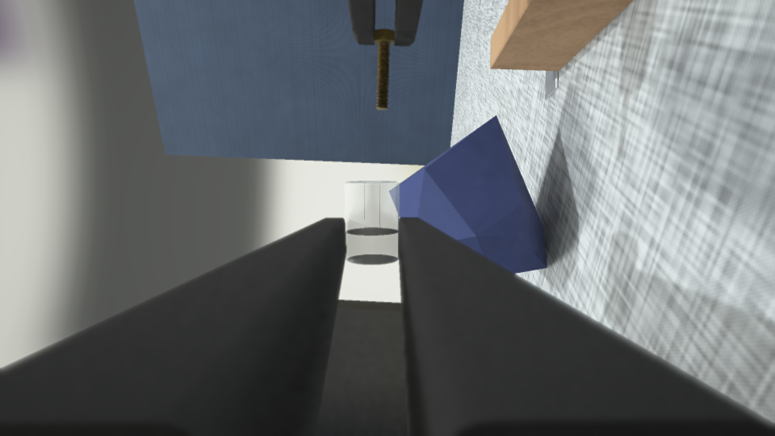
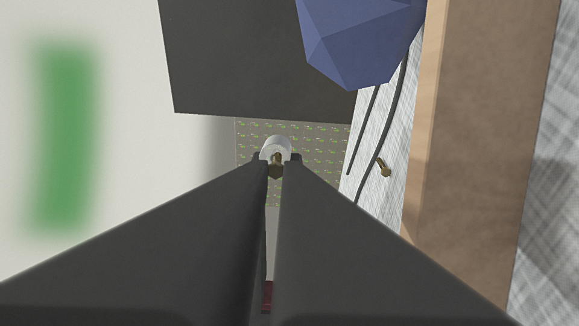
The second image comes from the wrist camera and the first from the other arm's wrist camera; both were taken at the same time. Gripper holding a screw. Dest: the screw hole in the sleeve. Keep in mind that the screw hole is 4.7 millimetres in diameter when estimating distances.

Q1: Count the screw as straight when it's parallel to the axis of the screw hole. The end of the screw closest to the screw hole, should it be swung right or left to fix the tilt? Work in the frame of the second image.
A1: It should be swung right.

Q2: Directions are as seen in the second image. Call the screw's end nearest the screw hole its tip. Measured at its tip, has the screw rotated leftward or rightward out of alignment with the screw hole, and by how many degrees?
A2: Leftward, 2.1°

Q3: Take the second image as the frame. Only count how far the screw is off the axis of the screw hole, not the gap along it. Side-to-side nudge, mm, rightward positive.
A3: -3 mm

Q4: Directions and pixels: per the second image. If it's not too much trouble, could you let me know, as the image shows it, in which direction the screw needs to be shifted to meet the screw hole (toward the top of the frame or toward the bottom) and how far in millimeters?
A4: Toward the bottom of the frame, 8 mm
